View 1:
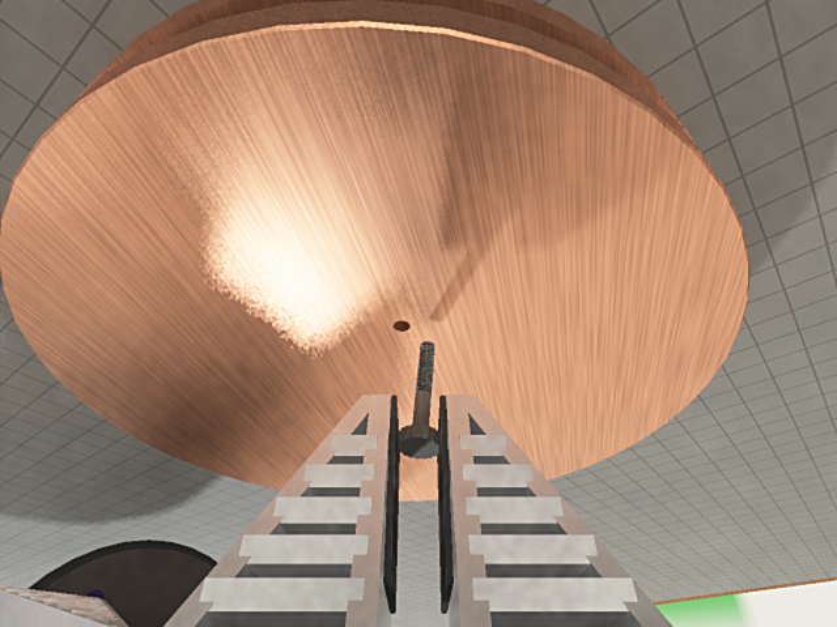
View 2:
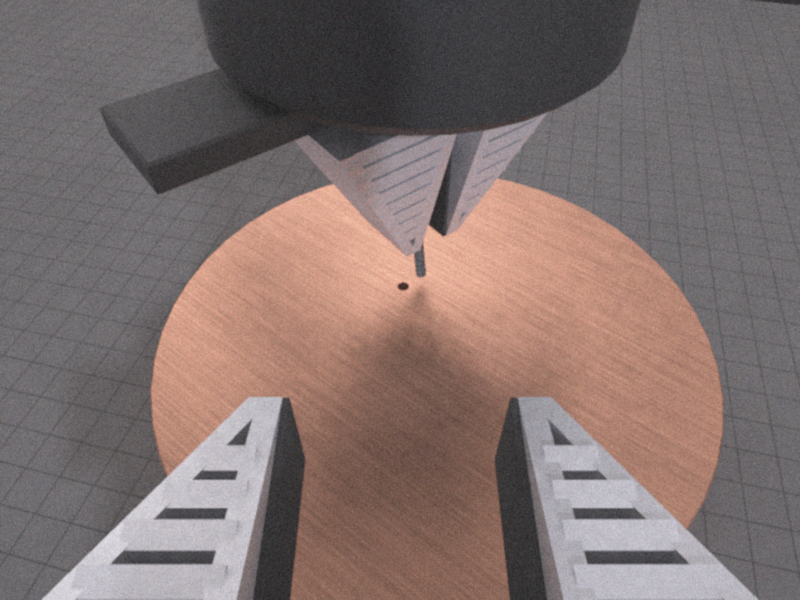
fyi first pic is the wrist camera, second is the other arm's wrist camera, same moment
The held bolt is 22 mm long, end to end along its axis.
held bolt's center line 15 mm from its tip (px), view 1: (421, 411)
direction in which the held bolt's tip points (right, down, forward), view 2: [0.10, 0.66, 0.74]
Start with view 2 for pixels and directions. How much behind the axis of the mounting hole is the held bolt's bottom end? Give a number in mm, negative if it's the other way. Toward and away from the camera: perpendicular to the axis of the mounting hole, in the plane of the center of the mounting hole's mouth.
2
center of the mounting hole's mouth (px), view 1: (401, 326)
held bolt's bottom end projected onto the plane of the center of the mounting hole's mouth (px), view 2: (420, 282)
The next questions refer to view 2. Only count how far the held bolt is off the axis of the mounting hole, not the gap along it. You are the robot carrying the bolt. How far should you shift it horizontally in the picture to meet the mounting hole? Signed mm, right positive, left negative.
-5 mm
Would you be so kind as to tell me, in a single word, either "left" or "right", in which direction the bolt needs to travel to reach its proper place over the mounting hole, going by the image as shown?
left
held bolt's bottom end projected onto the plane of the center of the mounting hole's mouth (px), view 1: (427, 332)
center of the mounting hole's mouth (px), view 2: (403, 286)
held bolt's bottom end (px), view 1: (427, 345)
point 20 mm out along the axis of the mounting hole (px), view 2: (403, 234)
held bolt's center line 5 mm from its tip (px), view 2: (419, 261)
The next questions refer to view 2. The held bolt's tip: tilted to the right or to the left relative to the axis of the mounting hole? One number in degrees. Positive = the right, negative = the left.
5
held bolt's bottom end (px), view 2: (421, 274)
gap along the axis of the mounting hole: 3 mm
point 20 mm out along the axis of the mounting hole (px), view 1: (399, 417)
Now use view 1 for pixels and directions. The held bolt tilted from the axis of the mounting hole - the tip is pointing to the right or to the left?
right
